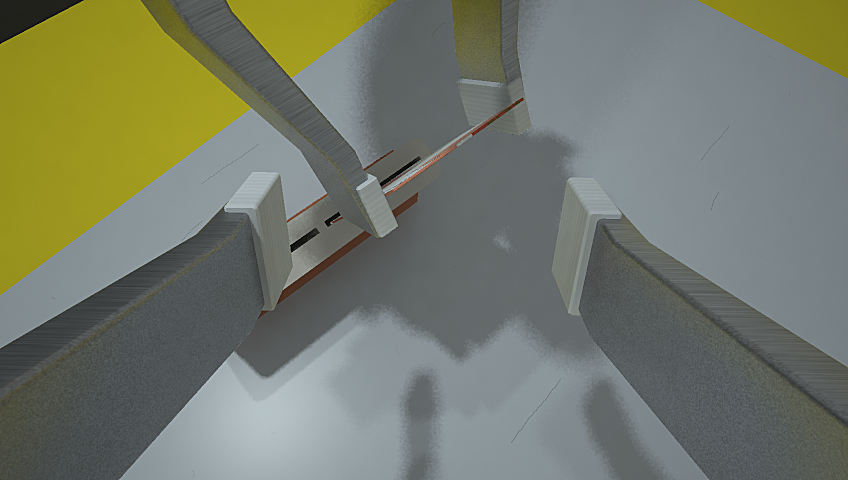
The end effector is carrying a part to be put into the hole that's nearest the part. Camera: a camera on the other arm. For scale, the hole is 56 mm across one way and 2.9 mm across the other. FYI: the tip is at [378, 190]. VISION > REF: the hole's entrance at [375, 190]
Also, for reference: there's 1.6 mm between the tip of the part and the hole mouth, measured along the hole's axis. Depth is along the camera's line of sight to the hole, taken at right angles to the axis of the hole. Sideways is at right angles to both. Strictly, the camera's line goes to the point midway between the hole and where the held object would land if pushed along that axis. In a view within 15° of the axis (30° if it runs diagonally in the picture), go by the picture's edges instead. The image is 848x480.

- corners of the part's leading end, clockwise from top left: [332, 221], [419, 160], [420, 162], [333, 222]
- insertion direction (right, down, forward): [-0.38, 0.08, 0.92]
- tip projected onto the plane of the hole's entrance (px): [377, 190]
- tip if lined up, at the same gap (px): [376, 189]
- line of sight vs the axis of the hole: 19°
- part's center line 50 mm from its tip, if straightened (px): [418, 167]
